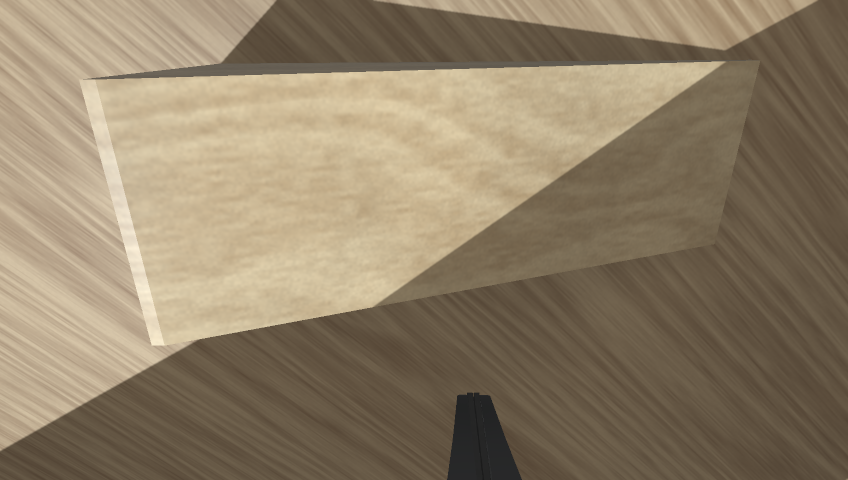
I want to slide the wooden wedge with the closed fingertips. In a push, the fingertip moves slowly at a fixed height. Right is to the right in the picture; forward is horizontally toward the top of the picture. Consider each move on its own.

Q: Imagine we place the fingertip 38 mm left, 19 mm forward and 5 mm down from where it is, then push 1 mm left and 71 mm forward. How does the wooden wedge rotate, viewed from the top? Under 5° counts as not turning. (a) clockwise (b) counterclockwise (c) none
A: a

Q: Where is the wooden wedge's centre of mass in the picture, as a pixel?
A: (405, 174)

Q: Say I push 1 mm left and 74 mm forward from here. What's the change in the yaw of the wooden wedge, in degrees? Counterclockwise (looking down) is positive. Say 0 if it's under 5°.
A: 40

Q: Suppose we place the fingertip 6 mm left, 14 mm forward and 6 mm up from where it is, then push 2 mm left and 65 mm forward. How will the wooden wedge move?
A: It slides, and turns counterclockwise by about 30° (seen from above).

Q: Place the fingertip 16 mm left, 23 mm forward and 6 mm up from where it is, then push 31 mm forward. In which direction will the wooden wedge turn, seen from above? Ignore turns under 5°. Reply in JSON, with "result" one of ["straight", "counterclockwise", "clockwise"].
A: {"result": "straight"}
